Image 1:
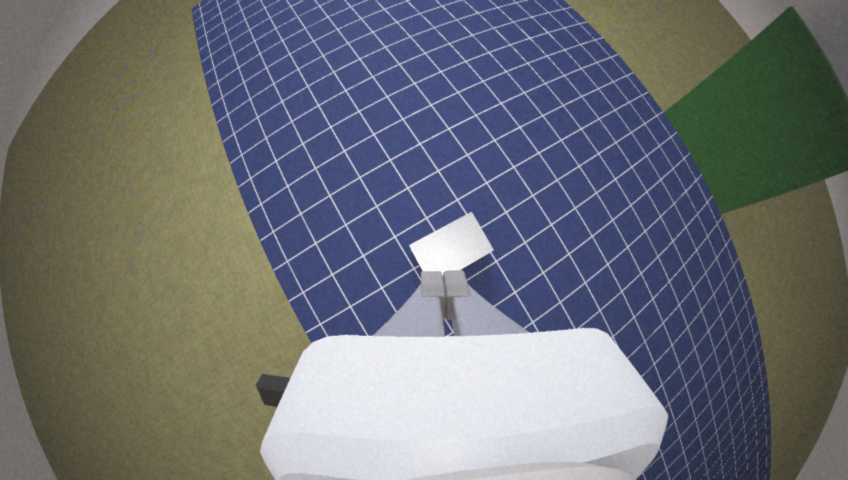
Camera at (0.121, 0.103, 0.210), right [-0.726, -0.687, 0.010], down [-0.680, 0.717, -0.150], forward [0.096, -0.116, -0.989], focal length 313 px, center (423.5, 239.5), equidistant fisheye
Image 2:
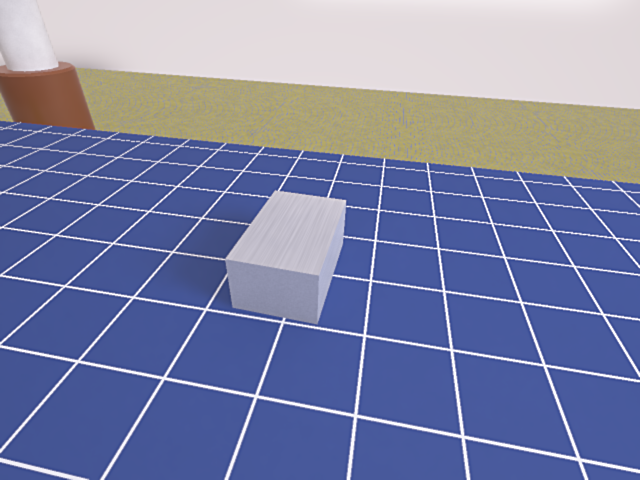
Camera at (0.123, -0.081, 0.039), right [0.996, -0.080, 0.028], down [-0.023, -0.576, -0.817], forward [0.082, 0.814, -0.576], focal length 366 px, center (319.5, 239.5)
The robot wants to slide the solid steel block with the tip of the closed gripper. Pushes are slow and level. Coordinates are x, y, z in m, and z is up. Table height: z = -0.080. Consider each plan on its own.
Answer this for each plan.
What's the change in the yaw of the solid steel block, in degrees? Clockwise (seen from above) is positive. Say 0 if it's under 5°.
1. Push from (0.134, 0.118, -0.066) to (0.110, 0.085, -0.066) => -26
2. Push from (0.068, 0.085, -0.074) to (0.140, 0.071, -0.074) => 48
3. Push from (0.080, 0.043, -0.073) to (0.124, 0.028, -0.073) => -45
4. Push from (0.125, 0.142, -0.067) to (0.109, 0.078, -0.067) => -13
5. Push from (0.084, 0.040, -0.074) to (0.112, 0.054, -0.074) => -13
